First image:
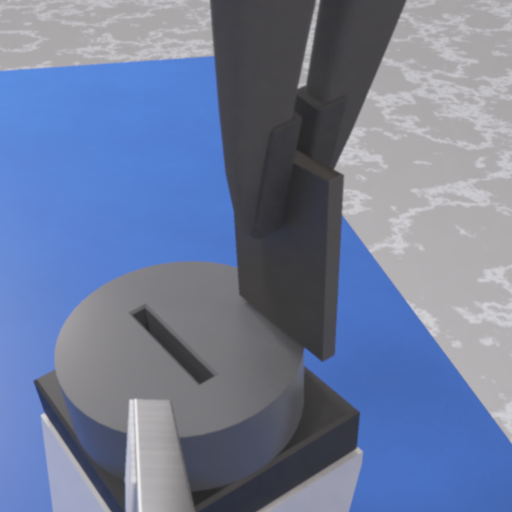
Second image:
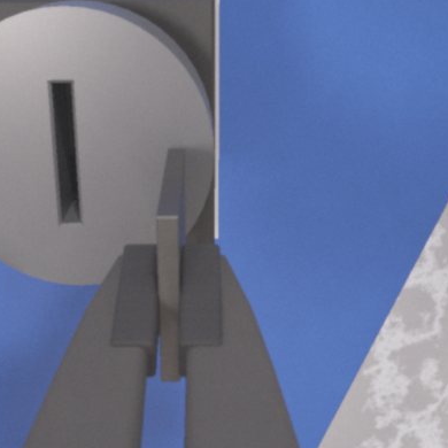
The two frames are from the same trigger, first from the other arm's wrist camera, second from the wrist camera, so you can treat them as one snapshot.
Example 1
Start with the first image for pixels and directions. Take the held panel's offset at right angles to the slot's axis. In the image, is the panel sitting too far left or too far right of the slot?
Right
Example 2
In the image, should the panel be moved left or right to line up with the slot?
Left
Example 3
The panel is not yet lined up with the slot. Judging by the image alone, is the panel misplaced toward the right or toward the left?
Toward the right
